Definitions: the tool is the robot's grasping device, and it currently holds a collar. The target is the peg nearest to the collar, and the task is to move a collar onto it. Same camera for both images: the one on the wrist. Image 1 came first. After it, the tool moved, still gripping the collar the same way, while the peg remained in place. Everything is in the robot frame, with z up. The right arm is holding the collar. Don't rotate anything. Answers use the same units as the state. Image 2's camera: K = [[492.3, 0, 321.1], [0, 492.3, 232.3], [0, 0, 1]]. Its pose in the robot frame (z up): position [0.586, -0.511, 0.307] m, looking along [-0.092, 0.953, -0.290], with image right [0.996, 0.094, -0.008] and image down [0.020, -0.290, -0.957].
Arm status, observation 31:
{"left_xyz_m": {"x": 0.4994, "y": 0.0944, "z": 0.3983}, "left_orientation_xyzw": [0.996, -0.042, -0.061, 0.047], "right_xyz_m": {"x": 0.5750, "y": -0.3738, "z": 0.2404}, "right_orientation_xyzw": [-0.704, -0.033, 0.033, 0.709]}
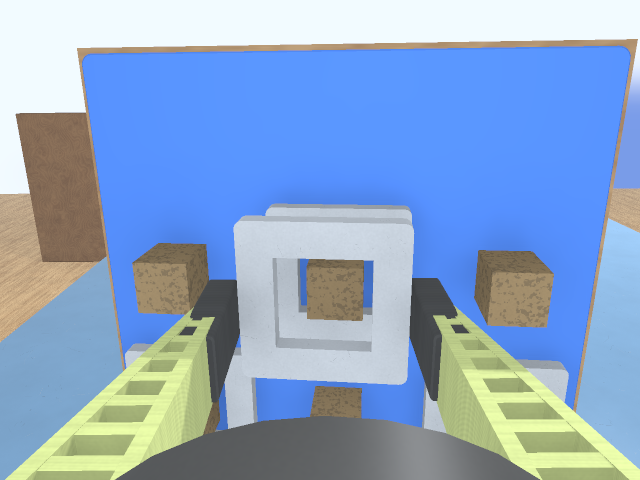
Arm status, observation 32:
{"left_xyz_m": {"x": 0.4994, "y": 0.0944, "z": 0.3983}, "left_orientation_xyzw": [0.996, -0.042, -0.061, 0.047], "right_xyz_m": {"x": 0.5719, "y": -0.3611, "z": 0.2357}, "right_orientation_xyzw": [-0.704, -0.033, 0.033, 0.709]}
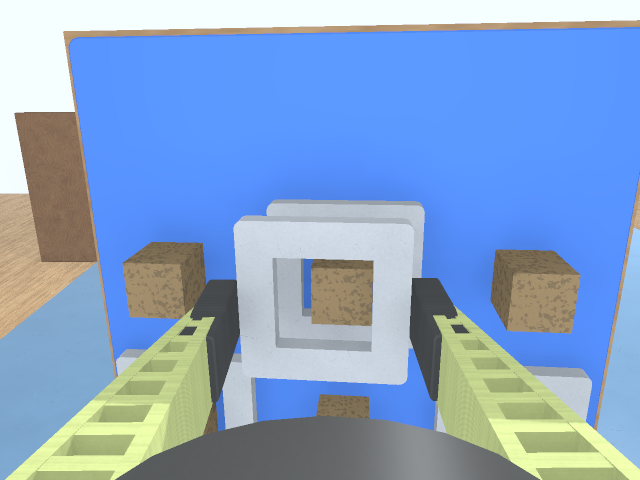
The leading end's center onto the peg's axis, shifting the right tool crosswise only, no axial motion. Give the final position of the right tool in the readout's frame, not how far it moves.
{"x": 0.5775, "y": -0.3611, "z": 0.2356}

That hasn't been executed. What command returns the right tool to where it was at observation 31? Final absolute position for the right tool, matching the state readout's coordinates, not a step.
{"x": 0.5750, "y": -0.3738, "z": 0.2404}
